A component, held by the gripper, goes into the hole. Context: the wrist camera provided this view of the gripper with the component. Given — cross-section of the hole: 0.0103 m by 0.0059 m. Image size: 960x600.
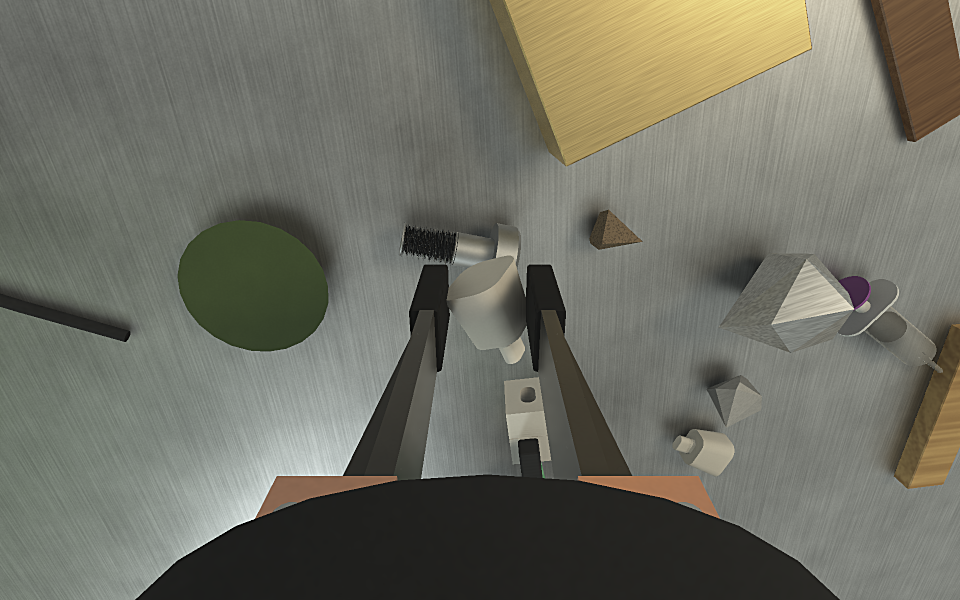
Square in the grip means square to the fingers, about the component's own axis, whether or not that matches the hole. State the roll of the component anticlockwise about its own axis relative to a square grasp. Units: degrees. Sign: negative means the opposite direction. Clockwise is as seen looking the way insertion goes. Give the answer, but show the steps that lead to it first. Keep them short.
Across its tip, its midline runs from (509, 356) to (522, 354)
Square in the fingers, that would run from (508, 358) to (523, 352)
So it's rolled about 24° clockwise
Answer: -24
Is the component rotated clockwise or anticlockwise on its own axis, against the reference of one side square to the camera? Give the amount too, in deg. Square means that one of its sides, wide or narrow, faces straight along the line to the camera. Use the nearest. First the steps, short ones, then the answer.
Across its tip, its midline runs from (509, 356) to (522, 354)
Square to the camera, that would run from (509, 358) to (522, 352)
So it's rolled about 34° clockwise
Answer: Clockwise, 34°
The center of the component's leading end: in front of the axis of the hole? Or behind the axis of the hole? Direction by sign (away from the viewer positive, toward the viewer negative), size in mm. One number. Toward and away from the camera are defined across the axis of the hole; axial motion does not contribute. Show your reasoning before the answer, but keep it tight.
Tip at (515, 355), hole at (527, 394)
Gap along the axis ≈ 28.0 mm
Pushed straight in, it lands at (524, 423)
Its miss has a component of 27.9 px toward the viewer
Scale that way ≈ 1.65 px/mm
Offset = 27.9 / 1.65 = 16.9 mm
Answer: -16.9
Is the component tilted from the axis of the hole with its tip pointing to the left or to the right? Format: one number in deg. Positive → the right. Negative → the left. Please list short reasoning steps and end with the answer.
Tip at (515, 355)
30 mm back along its center line: (479, 278)
If it were straight, that would be at (505, 272)
The difference has a component of 27.4 px to the left
At about 3.23 px/mm, that's 27.4 / 3.23 = 8.5 mm
Its tail end leans asin(8.5 / 30) = 16° that way, so its tip points to the right
Answer: 16
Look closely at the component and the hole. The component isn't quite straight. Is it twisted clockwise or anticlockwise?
clockwise
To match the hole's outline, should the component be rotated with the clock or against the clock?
against
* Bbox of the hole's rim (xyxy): [520, 386, 535, 402]
